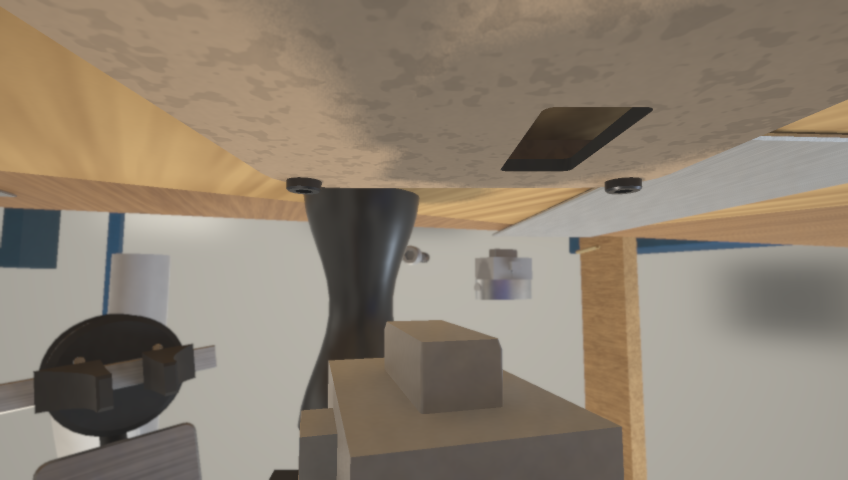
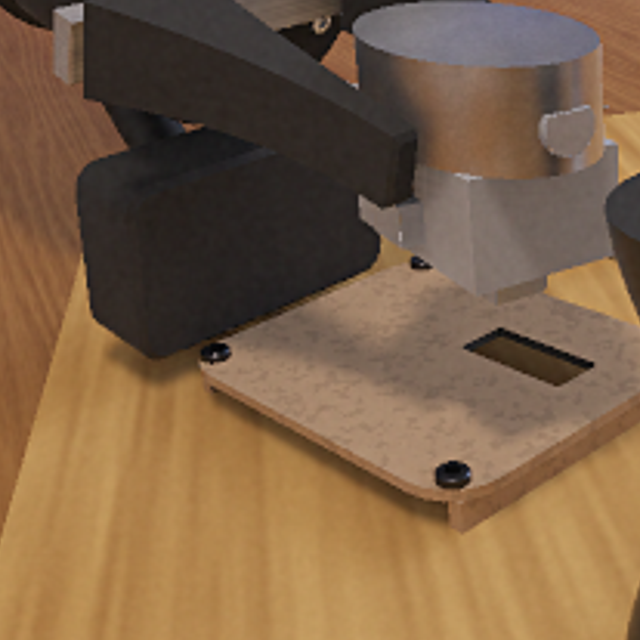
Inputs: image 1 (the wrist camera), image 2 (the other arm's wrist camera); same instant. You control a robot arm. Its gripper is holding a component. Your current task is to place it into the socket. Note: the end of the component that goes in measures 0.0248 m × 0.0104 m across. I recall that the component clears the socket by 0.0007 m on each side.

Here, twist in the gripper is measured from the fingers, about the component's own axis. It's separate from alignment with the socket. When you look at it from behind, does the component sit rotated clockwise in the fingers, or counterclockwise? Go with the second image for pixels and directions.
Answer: clockwise
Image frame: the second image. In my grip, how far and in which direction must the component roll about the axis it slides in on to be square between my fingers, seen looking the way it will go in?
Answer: 15° counterclockwise
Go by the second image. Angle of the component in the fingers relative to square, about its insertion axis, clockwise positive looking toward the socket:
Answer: +15°
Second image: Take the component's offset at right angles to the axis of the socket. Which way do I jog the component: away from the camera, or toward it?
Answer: away
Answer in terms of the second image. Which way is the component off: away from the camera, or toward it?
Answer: toward
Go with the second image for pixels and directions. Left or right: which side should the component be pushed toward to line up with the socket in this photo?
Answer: right
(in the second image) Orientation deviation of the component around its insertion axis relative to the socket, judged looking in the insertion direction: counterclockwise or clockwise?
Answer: clockwise
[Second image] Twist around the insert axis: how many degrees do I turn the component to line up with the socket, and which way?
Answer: 15°, counterclockwise
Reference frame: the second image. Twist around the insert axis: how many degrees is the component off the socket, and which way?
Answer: 15°, clockwise
